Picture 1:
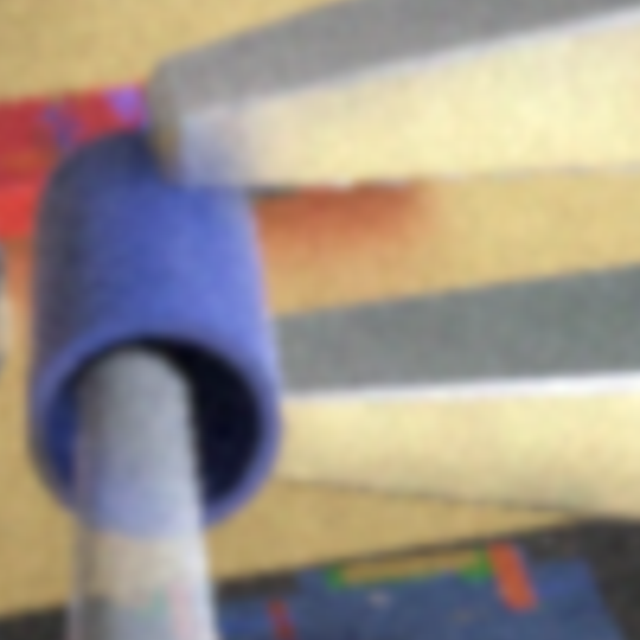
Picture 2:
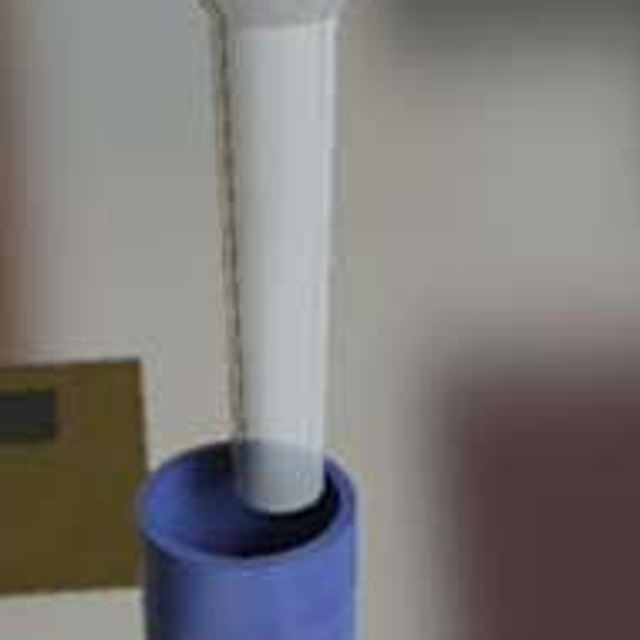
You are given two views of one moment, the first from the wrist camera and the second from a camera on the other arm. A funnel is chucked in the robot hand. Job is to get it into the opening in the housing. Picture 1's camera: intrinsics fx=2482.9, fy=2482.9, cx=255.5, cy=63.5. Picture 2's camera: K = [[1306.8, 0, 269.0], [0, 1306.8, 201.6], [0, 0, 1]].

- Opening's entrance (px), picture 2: (246, 499)
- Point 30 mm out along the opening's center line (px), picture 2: (238, 160)
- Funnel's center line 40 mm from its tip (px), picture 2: (272, 21)
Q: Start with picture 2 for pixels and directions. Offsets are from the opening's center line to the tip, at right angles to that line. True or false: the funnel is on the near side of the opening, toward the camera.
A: False
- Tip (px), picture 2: (278, 485)
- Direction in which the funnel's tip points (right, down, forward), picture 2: [0.01, 0.93, 0.38]
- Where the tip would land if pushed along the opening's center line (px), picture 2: (278, 487)
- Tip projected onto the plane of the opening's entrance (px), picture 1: (131, 398)
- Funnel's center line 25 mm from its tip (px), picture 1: (140, 608)
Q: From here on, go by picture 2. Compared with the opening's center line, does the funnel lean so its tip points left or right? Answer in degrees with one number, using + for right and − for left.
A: 0
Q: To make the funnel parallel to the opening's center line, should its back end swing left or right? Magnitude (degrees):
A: 0°
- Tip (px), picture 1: (131, 399)
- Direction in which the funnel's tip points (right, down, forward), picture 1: [-0.07, -0.39, 0.92]
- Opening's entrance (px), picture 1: (154, 430)
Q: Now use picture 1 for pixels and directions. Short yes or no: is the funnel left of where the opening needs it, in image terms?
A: Yes
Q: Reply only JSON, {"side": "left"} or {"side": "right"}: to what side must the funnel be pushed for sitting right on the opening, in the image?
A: {"side": "right"}
